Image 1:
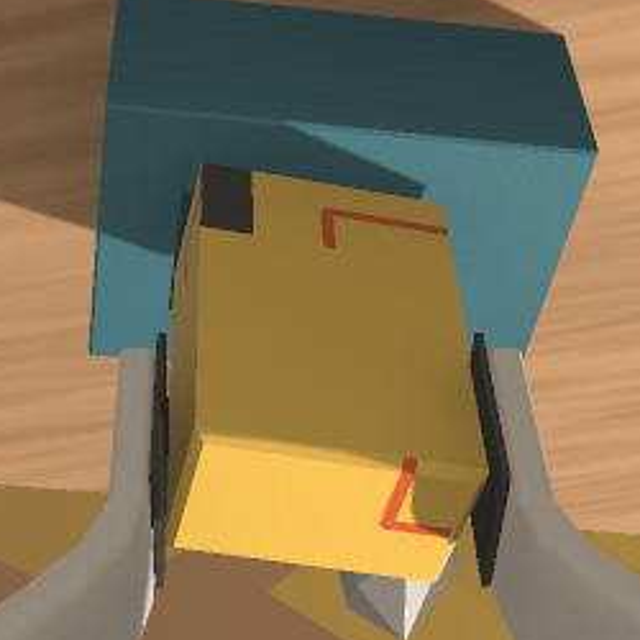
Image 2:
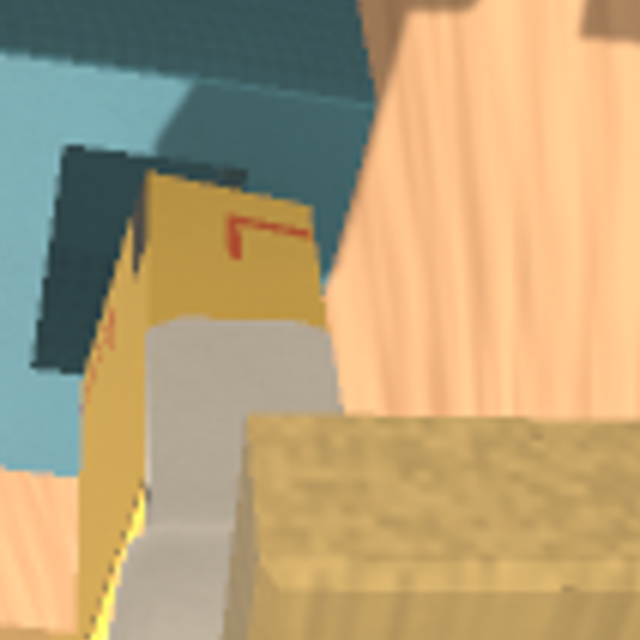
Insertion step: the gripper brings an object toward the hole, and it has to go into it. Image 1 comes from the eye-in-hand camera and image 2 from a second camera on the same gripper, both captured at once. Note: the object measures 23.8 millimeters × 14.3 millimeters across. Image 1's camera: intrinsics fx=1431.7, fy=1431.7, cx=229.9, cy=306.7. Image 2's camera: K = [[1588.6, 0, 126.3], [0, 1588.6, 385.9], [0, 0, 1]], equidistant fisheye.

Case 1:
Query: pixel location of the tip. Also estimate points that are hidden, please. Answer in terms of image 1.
[305, 235]
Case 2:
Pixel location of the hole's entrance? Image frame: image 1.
[298, 264]
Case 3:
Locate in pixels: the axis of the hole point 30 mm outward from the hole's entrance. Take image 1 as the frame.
[308, 492]
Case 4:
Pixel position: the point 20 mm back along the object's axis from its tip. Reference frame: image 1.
[314, 375]
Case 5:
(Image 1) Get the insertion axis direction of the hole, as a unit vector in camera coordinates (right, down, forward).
[0.00, -0.68, 0.73]
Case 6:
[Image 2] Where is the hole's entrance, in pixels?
[134, 274]
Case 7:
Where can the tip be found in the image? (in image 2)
[191, 290]
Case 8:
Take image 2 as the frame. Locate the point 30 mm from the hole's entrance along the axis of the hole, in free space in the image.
[123, 514]
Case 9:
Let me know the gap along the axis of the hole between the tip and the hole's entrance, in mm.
1.4
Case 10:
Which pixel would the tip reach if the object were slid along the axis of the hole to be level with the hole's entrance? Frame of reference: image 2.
[191, 281]
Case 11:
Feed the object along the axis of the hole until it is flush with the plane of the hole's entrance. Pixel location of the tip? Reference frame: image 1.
[304, 226]
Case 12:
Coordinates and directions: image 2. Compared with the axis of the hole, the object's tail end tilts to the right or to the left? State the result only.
Right
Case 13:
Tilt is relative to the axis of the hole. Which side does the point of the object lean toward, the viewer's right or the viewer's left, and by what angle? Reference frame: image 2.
The viewer's left, 2°
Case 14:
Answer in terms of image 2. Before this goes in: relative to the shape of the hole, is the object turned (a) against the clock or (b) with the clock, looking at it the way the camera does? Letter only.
b
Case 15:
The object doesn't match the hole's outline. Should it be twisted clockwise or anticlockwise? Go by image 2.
anticlockwise
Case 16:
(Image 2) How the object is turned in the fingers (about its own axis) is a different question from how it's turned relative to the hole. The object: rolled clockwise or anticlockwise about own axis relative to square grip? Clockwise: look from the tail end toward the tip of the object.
Clockwise
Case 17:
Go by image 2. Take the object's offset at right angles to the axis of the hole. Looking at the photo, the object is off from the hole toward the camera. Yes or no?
No
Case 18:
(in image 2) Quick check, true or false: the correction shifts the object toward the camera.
True
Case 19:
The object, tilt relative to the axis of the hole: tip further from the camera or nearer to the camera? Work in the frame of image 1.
Further
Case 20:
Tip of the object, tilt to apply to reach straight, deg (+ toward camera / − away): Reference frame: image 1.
2°
